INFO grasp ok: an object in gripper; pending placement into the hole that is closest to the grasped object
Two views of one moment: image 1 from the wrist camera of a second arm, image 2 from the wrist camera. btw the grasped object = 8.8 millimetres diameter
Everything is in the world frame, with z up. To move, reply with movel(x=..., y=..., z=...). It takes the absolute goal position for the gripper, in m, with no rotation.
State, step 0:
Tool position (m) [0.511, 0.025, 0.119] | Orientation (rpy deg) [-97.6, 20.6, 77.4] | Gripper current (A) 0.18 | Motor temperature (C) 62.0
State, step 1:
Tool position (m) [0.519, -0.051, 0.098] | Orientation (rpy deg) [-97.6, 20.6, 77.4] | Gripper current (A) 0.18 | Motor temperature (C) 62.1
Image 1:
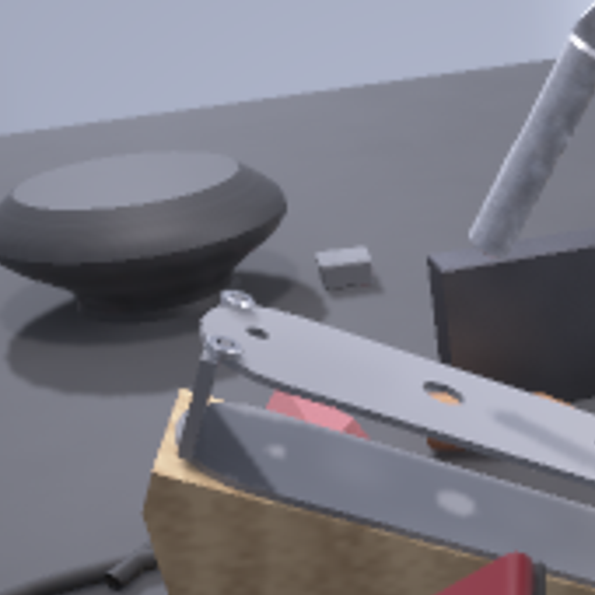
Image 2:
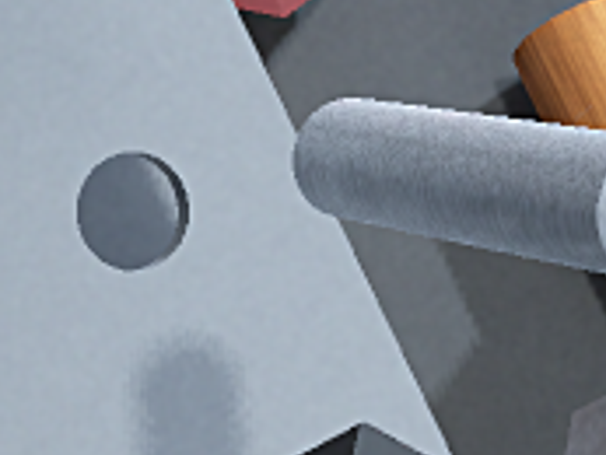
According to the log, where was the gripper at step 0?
[0.511, 0.025, 0.119]
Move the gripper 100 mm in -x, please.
movel(x=0.419, y=-0.051, z=0.098)
